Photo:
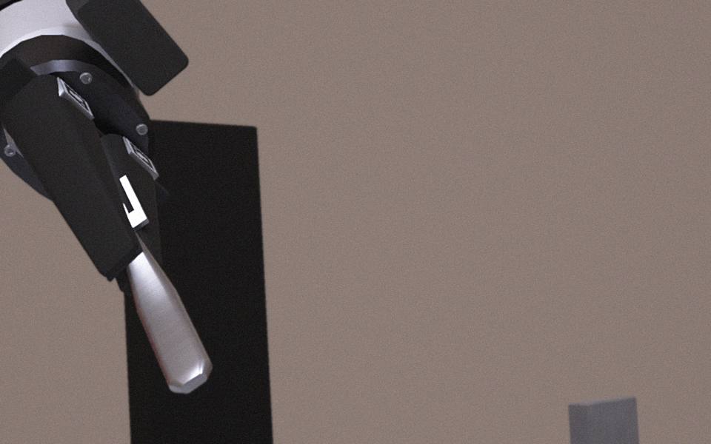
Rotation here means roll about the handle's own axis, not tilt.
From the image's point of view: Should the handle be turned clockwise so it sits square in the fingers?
no
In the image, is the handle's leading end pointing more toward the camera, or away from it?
toward
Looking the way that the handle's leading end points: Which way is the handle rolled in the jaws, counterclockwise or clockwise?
counterclockwise
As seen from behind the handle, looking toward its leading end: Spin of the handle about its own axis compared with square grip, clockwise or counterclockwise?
counterclockwise
